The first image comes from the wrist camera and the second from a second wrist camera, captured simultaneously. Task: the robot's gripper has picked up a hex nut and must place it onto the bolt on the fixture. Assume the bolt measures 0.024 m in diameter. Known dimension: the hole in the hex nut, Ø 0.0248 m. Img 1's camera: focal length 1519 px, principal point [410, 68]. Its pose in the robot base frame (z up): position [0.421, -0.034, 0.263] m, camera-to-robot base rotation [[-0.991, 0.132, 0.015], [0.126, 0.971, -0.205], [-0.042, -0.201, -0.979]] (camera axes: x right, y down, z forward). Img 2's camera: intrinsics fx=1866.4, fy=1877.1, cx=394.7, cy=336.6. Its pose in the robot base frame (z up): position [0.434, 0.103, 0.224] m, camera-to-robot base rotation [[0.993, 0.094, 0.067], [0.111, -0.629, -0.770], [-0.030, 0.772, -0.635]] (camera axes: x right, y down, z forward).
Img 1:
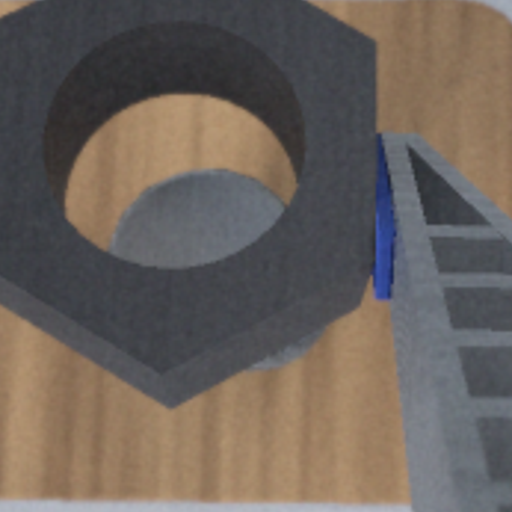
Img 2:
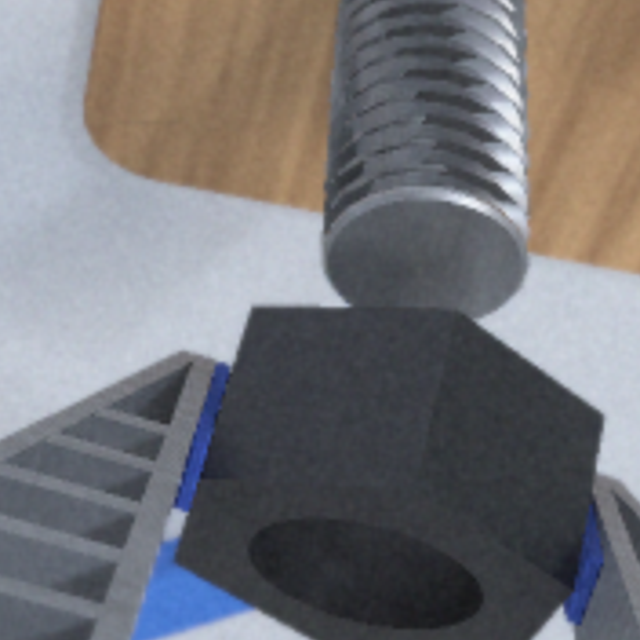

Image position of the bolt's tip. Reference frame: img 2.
[424, 266]

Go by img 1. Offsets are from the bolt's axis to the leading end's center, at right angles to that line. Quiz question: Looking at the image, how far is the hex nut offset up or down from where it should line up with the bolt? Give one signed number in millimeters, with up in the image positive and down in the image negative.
+5.8 mm

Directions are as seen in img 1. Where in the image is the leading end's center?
[182, 201]

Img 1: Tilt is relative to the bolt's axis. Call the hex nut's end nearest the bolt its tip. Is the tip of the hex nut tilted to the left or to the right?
The tip is tilted to the left.

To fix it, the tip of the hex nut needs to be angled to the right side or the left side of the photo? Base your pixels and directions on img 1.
It needs to be angled to the right side.

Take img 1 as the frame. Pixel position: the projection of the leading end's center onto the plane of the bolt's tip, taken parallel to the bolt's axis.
[207, 216]

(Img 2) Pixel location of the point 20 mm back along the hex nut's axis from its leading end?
[365, 572]

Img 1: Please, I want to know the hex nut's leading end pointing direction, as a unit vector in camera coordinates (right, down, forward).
[-0.10, 0.37, 0.92]

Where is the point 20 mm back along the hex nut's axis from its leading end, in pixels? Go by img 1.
[175, 142]

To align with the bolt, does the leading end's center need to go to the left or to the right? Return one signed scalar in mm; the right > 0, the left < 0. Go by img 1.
-0.3

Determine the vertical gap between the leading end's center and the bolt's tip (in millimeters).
15.2 mm

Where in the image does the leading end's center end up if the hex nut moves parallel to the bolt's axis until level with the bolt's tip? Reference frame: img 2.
[409, 299]

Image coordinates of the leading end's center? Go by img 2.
[406, 406]

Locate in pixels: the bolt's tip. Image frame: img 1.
[203, 266]

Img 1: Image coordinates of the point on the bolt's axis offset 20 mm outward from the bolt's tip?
[169, 252]

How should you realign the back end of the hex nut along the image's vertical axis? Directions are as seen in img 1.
Tilt it down

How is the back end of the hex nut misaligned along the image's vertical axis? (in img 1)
Tilted up

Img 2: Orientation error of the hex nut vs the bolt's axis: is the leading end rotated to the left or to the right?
right

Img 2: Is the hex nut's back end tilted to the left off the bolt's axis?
yes
